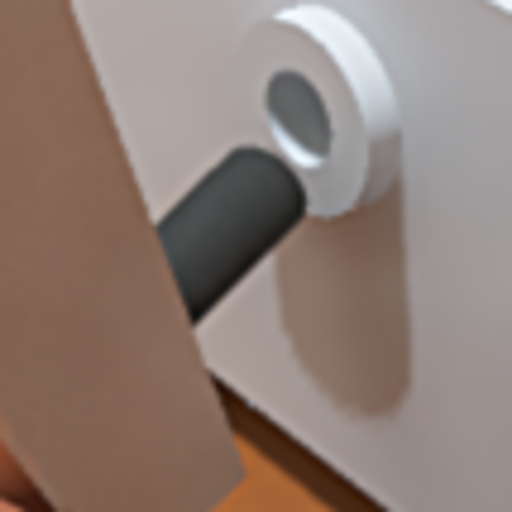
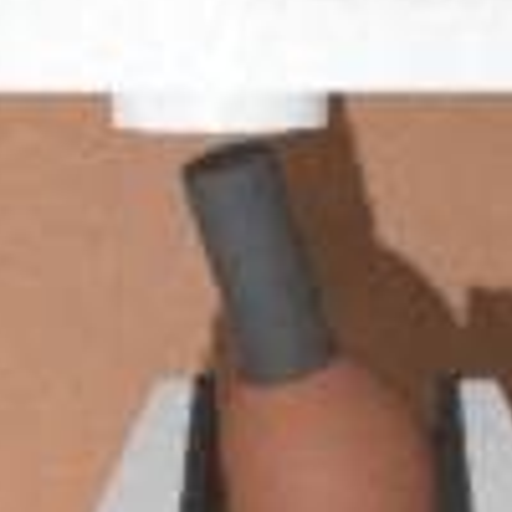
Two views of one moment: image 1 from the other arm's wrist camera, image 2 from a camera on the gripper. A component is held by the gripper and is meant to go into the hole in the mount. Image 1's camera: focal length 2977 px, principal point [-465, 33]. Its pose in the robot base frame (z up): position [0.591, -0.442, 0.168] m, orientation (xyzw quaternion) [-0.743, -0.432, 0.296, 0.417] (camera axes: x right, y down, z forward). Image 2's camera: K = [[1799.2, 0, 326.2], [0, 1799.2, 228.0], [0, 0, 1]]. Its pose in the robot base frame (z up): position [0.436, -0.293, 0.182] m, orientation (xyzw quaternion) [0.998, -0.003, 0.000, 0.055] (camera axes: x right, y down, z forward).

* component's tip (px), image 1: [268, 183]
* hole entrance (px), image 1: [298, 117]
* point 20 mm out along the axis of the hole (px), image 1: [96, 189]
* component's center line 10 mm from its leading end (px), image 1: [195, 255]
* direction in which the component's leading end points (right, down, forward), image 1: [0.70, -0.55, 0.46]
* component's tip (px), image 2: [225, 156]
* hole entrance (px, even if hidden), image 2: [220, 124]
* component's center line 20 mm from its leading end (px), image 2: [294, 373]
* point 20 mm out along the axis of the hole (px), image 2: [222, 375]
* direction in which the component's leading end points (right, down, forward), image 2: [-0.28, -0.91, -0.31]
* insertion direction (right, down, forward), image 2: [0.00, -0.99, -0.11]
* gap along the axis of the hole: 0.0029 m
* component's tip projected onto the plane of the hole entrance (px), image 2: [225, 121]
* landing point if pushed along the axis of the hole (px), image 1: [296, 173]
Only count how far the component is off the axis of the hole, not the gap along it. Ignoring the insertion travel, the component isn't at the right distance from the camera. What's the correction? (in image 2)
Bring it closer to the camera.
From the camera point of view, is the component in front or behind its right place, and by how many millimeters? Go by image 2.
Behind, 5.3 mm
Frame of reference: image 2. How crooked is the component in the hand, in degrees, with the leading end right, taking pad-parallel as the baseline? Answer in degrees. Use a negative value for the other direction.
-16
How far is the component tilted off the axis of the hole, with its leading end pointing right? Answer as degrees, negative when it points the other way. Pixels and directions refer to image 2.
-17
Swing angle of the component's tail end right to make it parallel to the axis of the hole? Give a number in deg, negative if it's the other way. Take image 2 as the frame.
-17
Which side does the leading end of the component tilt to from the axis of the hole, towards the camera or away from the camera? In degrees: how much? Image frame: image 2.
12 degrees towards
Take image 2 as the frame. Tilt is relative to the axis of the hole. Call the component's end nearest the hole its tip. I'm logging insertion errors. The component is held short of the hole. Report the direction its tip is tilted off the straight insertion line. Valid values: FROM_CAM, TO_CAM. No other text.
TO_CAM
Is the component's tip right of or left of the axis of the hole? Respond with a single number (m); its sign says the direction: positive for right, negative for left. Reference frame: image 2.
0.0004
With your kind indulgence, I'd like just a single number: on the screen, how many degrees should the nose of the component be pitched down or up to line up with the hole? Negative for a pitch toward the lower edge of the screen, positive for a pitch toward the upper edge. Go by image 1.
-20°
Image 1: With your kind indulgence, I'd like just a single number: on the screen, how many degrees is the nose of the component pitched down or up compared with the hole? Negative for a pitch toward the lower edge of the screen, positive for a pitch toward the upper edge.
+20°
